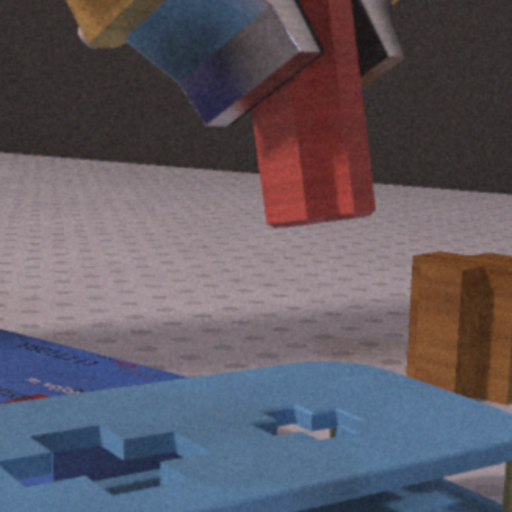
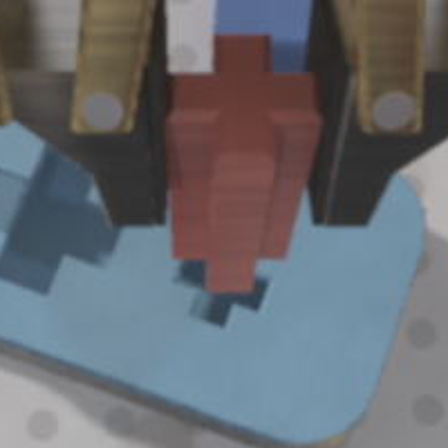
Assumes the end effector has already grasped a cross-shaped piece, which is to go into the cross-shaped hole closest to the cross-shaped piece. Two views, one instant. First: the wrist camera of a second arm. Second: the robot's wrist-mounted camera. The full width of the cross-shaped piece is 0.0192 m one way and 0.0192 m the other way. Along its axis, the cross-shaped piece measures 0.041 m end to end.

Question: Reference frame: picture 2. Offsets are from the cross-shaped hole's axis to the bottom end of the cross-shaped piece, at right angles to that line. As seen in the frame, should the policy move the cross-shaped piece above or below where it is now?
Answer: Above

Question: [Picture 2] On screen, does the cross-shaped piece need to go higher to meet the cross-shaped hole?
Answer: Yes

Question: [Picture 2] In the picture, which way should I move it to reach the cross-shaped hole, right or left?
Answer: right

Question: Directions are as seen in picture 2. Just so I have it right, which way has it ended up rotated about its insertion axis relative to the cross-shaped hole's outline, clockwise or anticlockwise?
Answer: Anticlockwise

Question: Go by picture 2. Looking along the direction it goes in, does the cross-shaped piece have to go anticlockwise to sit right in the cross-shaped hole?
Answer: No

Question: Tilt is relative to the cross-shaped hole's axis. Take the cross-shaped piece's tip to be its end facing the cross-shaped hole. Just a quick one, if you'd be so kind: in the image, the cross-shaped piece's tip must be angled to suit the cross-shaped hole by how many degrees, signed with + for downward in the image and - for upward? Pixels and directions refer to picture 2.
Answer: -11°

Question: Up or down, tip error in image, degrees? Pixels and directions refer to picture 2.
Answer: Down 11°

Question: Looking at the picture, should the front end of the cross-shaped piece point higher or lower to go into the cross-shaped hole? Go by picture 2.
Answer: higher
